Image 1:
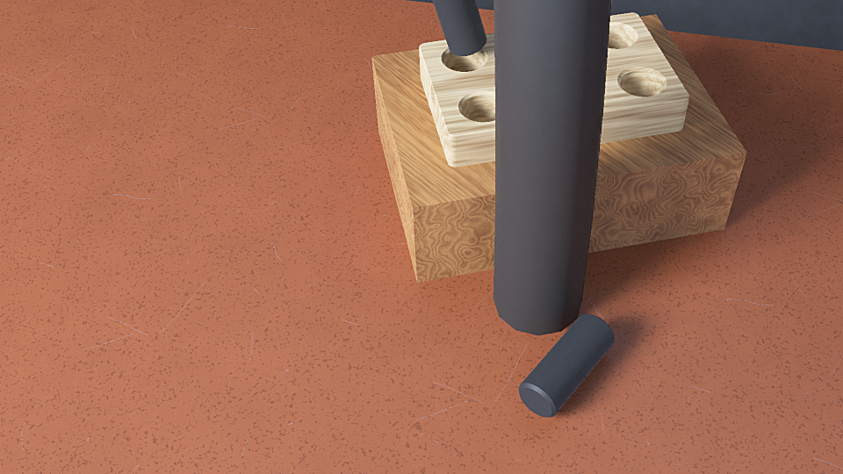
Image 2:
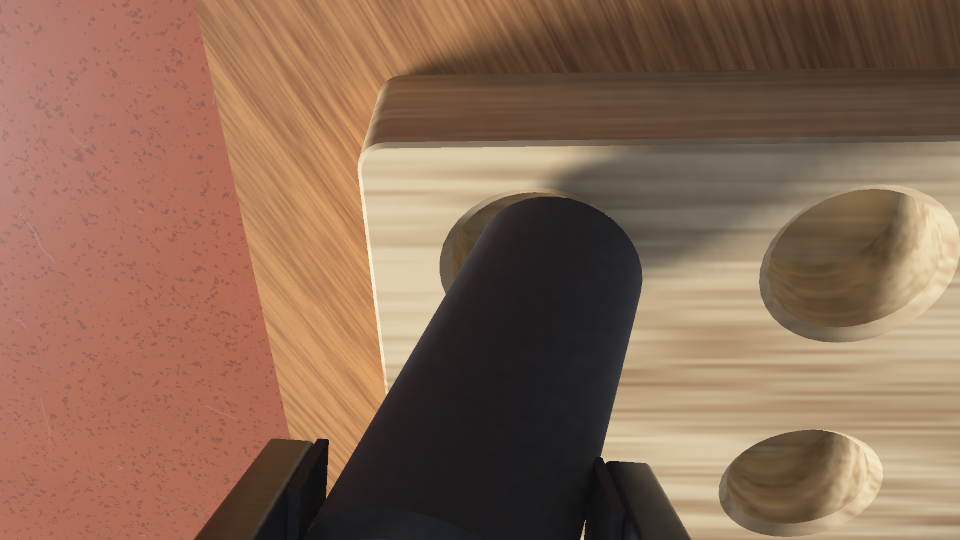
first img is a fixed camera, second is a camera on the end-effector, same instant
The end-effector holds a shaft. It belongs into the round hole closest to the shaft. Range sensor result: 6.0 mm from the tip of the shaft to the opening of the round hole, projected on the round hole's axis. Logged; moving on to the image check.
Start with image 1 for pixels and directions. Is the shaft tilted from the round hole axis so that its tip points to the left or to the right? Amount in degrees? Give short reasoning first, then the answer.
Tip at [468, 45]
30 mm back along its center line: [457, 10]
If it were straight, that would be at [468, 9]
The difference has a component of 11.1 px to the left
At about 1.45 px/mm, that's 11.1 / 1.45 = 7.7 mm
Its rear end leans asin(7.7 / 30) = 15° that way, so its tip points to the right
=> 15° right
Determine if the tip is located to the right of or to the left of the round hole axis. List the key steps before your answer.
Tip at [468, 45], round hole at [464, 57]
Gap along the axis ≈ 6.0 mm
Pushed straight in, it lands at [468, 52]
Its miss has a component of 3.9 px to the right
Scale that way ≈ 1.4 px/mm
Offset = 3.9 / 1.4 = 2.8 mm
=> right
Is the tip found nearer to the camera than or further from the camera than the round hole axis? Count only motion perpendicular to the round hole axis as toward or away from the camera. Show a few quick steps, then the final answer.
Image 1: tip at [468, 45], round hole at [464, 57]
Image 2: tip at [559, 266], round hole at [534, 270]
Let g be the gap along the axis, d the offset away from image 1's camera, and s the offset to the right in image 1
s ≈ 2.8 mm
In image 1 it looks 8.3 mm out along the axis: 0.81 g + 0.59 d = 8.3
In image 2 it looks -0.5 mm out along the axis: 0.58 g - 0.79 d + 0.21 s = -0.5
Solving: g = 6.0 mm, d = 5.8 mm
=> further
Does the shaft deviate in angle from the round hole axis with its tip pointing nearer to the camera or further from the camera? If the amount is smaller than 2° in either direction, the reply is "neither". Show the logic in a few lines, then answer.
Tip at [468, 45]
30 mm back along its center line: [457, 10]
If it were straight, that would be at [468, 9]
The difference has a component of 0.2 px further from the camera
At about 0.82 px/mm, that's 0.2 / 0.82 = 0.2 mm
Its rear end leans asin(0.2 / 30) = 0° that way
=> neither
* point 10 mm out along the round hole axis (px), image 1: [464, 46]
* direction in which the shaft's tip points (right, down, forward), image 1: [0.29, 0.66, 0.69]
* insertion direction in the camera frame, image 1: [0.04, 0.68, 0.73]
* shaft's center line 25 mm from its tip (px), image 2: [523, 354]
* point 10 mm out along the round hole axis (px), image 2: [535, 305]
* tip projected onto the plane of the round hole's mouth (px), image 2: [557, 246]
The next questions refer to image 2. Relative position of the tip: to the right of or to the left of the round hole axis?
right
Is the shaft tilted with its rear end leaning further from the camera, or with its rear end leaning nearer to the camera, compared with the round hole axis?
nearer
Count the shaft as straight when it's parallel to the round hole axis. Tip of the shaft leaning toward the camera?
No
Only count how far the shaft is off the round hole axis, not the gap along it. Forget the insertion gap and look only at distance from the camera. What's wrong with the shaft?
Too close to the camera.
